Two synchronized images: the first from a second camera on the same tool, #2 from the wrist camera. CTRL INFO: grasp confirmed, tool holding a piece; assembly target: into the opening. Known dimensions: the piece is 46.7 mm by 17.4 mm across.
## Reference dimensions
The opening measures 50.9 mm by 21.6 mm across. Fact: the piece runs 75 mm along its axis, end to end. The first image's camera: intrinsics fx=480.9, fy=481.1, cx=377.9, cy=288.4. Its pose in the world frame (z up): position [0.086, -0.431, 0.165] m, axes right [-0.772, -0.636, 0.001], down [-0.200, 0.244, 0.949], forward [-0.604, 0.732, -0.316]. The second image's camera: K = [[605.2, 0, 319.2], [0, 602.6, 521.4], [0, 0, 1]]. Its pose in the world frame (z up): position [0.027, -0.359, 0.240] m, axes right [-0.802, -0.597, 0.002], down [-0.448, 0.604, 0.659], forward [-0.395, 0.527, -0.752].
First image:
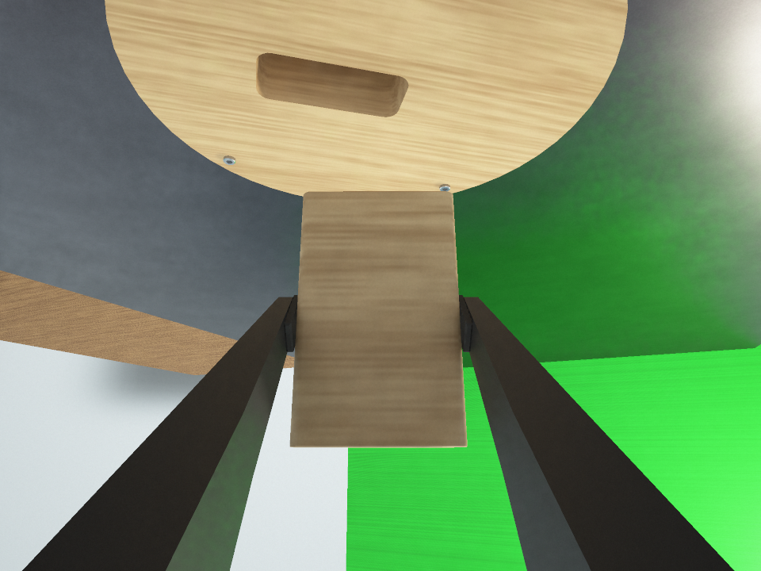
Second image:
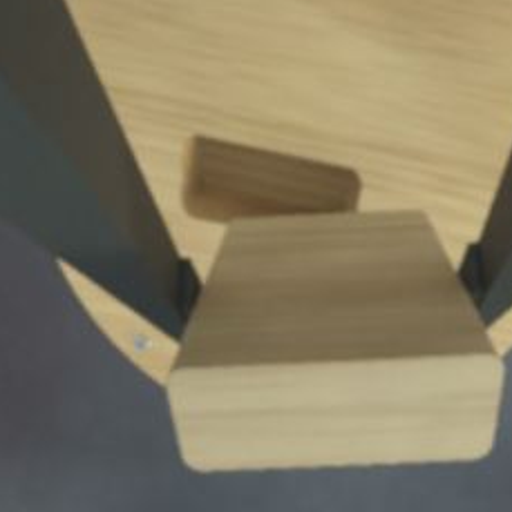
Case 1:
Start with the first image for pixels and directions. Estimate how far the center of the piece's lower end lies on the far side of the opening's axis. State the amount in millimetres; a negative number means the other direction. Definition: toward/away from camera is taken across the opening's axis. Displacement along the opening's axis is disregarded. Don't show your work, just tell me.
+3.0
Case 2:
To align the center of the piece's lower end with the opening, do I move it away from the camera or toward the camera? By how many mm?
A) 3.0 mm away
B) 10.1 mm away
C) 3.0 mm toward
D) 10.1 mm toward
C
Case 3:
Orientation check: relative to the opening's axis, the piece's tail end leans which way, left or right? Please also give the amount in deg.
0 degrees
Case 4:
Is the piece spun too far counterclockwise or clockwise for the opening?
Counterclockwise
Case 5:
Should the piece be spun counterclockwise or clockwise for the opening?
Clockwise
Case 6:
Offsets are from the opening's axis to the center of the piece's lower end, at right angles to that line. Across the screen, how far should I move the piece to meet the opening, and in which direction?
16.1 mm to the left
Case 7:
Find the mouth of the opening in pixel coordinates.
(332, 87)
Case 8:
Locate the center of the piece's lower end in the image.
(378, 204)
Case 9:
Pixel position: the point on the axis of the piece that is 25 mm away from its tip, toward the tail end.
(378, 277)
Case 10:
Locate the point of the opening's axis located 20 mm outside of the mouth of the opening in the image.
(330, 137)
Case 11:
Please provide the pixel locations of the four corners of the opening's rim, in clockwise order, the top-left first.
(256, 50), (412, 78), (395, 119), (255, 97)
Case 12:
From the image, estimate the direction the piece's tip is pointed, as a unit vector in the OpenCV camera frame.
[0.00, -0.95, 0.32]
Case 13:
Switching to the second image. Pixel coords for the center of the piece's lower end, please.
(328, 253)
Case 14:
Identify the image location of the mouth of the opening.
(270, 193)
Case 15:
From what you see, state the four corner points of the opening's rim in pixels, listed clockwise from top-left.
(182, 131), (365, 170), (348, 249), (179, 215)
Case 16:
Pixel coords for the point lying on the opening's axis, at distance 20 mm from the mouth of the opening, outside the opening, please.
(265, 212)
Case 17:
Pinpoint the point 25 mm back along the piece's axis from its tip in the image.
(329, 291)
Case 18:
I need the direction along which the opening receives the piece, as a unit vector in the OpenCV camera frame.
[0.00, -0.66, 0.75]
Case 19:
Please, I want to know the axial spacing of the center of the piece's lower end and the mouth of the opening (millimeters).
42.9
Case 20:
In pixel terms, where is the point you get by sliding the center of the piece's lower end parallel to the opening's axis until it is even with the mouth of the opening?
(326, 205)
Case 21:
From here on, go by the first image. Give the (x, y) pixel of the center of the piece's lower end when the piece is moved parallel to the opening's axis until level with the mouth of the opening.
(378, 95)
